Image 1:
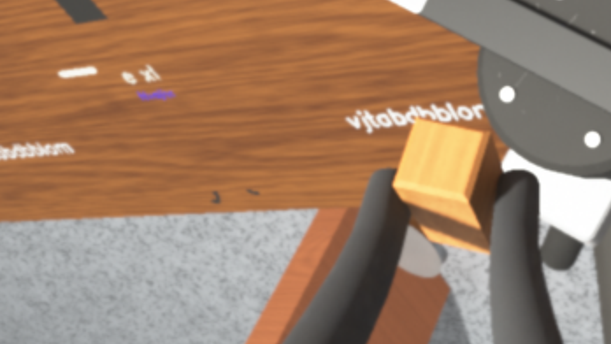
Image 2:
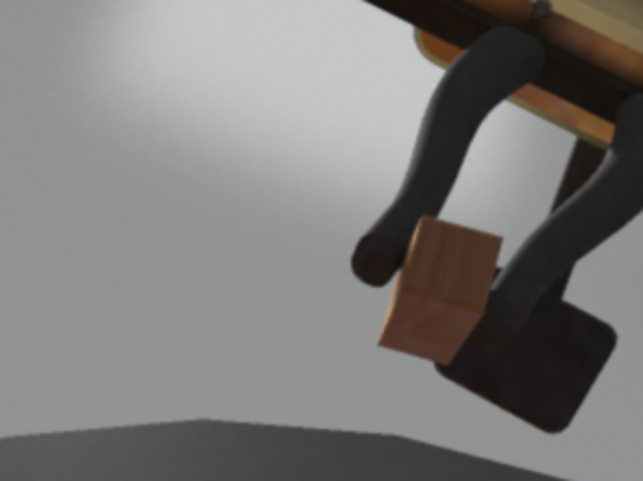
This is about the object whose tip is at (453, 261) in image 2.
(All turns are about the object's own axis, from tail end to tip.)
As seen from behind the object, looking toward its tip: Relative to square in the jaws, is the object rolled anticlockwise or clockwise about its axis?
Clockwise

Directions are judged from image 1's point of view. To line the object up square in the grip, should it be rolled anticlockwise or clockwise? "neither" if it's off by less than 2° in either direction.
Anticlockwise
